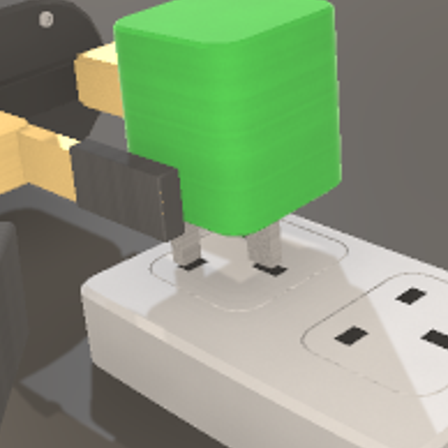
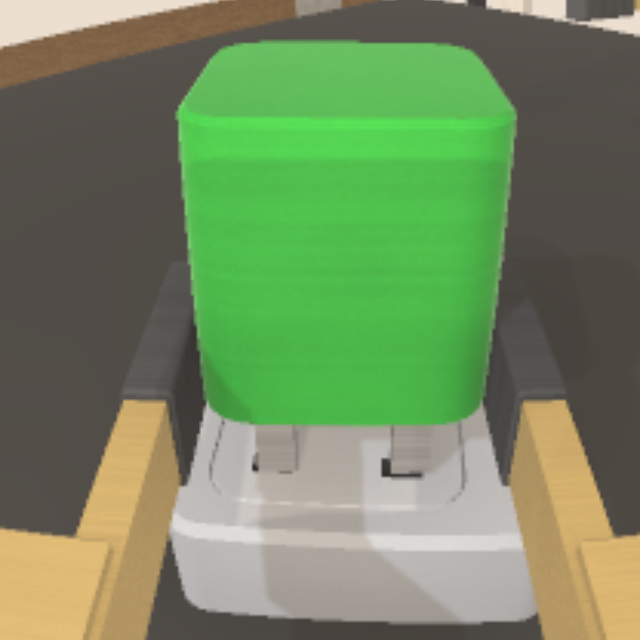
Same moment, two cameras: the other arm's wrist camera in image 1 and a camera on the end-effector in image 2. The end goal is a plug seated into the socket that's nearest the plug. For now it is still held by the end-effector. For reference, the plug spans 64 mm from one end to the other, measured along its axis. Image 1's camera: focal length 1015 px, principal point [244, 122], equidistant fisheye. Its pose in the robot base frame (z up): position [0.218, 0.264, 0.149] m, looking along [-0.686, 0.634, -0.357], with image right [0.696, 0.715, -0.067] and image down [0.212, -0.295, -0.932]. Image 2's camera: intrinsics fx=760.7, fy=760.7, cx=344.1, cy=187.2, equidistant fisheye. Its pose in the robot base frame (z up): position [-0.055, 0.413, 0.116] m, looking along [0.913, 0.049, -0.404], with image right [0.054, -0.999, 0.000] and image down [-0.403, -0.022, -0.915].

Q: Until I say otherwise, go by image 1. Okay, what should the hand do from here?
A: Twist the plug 3° clockwise, as seen from its top. Shift the plug 1.3 mm right and 0.6 mm to the near side. Then slide it straight in.
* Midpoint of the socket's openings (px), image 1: [249, 258]
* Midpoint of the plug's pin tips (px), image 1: [243, 254]
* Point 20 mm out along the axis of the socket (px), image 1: [243, 188]
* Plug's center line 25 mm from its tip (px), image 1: [236, 165]
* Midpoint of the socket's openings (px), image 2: [340, 429]
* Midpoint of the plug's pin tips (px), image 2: [343, 430]
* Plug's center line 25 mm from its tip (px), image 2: [344, 314]
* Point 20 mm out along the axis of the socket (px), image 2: [340, 340]
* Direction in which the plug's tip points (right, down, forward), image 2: [-0.01, 0.91, 0.40]
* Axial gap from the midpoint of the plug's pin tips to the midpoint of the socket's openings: 1.2 mm
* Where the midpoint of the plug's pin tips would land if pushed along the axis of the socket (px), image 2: [343, 434]
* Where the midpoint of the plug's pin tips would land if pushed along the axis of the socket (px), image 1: [243, 258]
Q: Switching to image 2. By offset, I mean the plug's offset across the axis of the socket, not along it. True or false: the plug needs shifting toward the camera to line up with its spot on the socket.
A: False
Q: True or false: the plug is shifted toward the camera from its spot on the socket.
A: True
